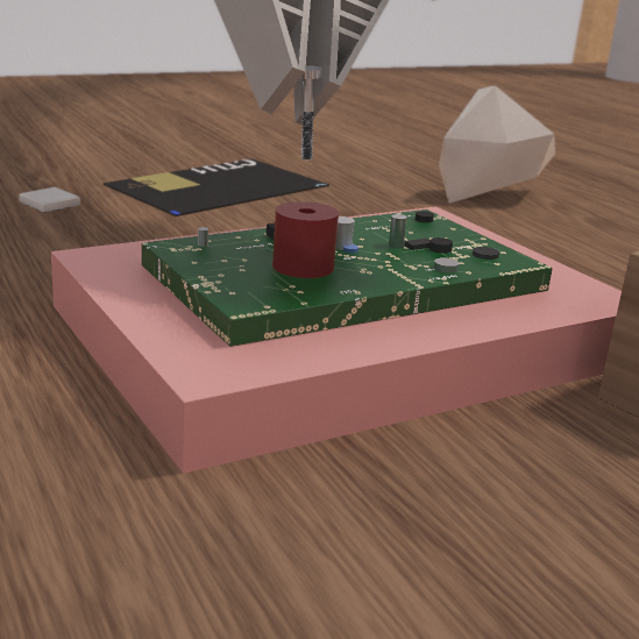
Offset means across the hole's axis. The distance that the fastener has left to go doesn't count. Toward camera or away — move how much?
3 mm toward the camera.
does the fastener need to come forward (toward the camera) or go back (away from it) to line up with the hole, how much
forward, 3 mm
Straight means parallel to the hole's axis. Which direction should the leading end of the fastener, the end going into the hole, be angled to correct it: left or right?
left
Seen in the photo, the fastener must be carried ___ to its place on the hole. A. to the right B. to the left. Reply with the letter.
A
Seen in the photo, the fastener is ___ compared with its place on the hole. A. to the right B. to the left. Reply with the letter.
B
